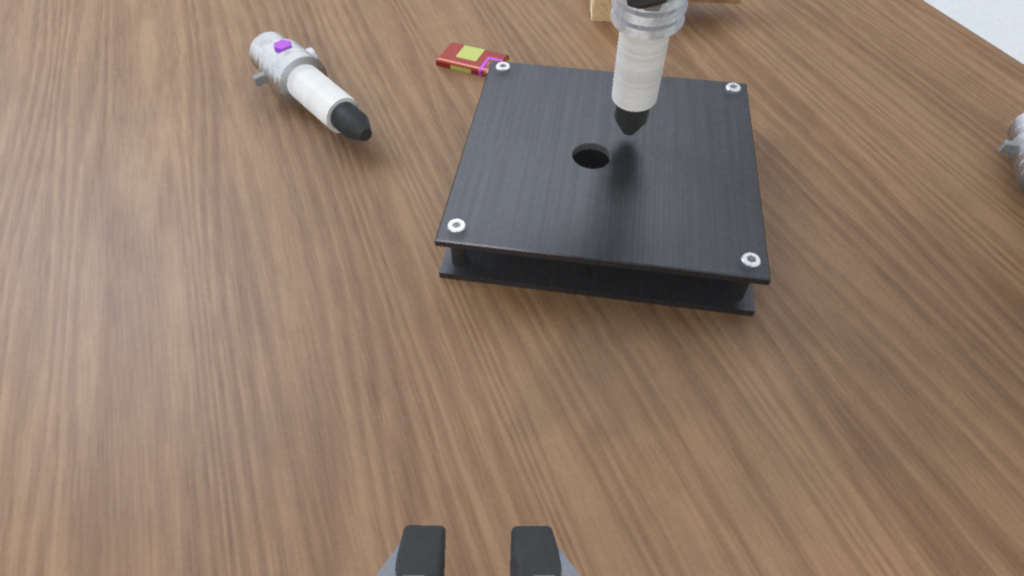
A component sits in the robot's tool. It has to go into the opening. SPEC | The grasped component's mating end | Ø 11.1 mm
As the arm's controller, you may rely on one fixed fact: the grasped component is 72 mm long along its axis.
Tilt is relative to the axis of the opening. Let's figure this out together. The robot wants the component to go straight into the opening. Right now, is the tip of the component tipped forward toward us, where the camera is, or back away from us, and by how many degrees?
Back away from us, 8 degrees.

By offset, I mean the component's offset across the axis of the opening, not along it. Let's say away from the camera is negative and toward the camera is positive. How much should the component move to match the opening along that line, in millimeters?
+11.6 mm

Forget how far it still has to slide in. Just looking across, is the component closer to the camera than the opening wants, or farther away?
farther away

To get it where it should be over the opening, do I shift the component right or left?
left
